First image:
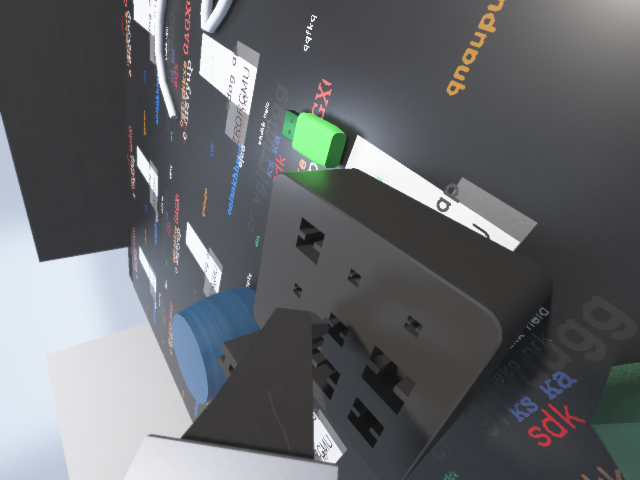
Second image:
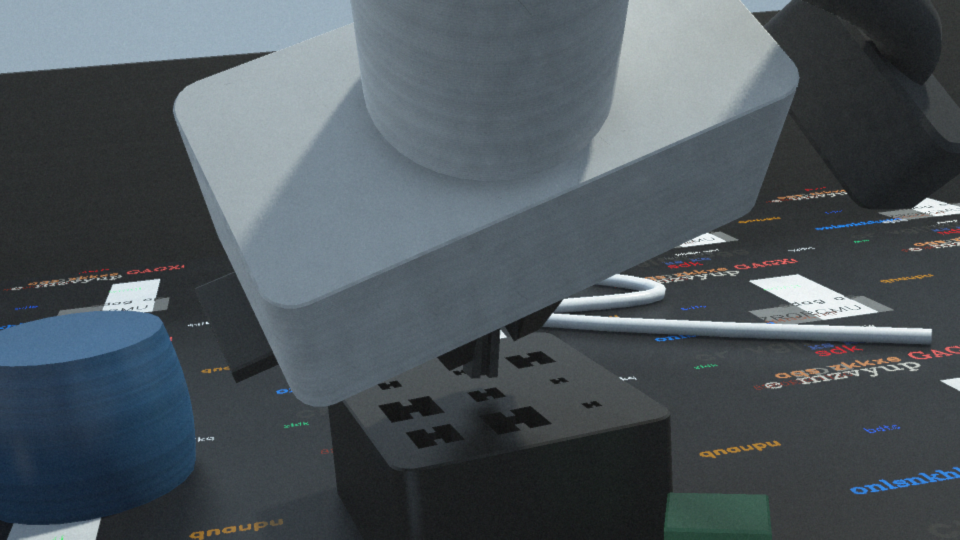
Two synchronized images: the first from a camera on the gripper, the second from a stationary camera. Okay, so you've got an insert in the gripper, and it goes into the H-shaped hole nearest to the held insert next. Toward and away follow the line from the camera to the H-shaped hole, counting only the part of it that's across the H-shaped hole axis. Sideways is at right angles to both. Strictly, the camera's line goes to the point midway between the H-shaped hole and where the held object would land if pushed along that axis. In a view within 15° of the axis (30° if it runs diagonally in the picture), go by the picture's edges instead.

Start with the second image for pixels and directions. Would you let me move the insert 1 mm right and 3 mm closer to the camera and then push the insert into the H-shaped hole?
Not yet. Swing the insert's back end 7° left, pivoting on its tip. Then make that move, and guide it straight in.
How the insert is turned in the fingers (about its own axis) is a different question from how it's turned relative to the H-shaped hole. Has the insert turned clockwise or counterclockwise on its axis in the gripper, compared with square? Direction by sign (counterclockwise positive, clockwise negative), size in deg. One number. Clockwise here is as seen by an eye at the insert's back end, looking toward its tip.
0
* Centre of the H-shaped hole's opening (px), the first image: (336, 329)
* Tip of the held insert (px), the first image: (318, 328)
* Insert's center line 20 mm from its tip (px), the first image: (266, 348)
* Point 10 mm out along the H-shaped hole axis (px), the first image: (312, 341)
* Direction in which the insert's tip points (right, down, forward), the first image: [0.70, -0.07, 0.71]
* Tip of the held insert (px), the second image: (480, 374)
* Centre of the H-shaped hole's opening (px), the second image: (486, 394)
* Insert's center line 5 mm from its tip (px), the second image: (481, 356)
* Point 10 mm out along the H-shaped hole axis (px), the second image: (483, 358)
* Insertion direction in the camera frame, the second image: [0.07, 0.97, 0.24]
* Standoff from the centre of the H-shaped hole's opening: 5 mm
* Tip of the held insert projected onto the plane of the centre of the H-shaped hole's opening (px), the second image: (481, 391)
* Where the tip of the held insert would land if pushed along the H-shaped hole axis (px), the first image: (329, 323)
